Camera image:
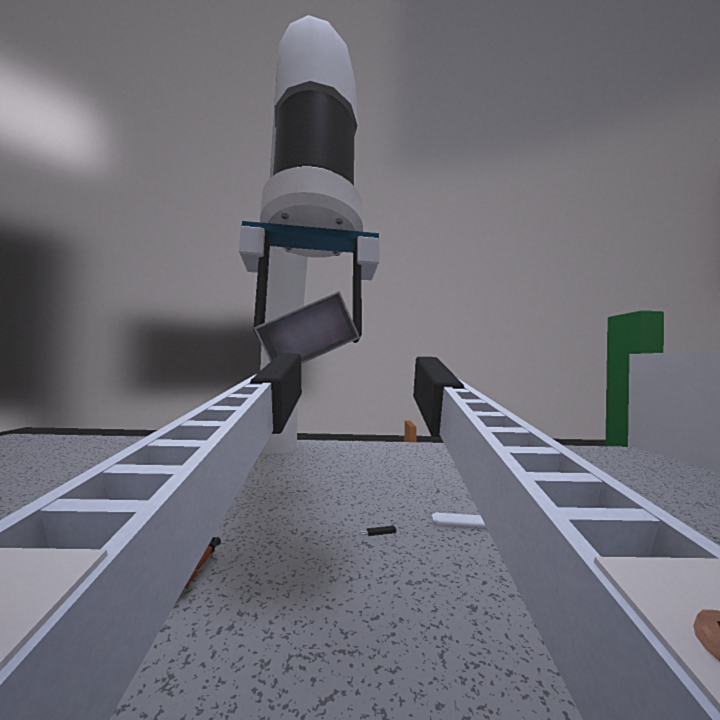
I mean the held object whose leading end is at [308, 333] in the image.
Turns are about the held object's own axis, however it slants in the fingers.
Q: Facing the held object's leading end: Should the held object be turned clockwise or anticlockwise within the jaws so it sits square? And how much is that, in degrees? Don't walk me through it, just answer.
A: 26.4° clockwise
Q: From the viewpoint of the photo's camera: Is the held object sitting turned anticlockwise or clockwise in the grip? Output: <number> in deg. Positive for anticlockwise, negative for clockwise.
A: 26.4
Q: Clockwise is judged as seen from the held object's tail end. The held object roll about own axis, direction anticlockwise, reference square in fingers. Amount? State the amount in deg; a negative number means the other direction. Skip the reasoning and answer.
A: -26.4
